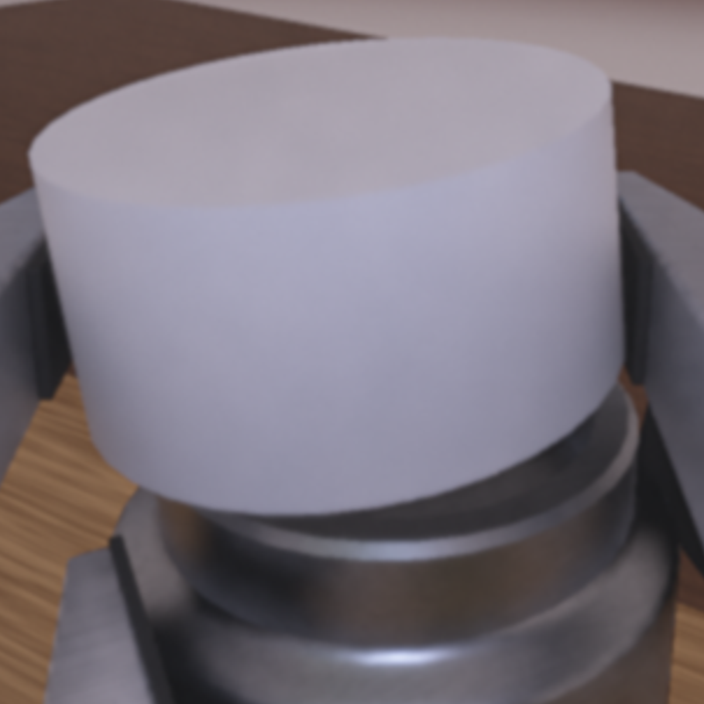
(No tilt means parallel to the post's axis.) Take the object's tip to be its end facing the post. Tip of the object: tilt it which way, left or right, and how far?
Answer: 6° to the left
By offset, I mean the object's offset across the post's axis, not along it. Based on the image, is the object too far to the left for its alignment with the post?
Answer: Yes
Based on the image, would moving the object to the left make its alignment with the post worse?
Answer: Yes
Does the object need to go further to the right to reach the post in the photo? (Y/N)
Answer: Y
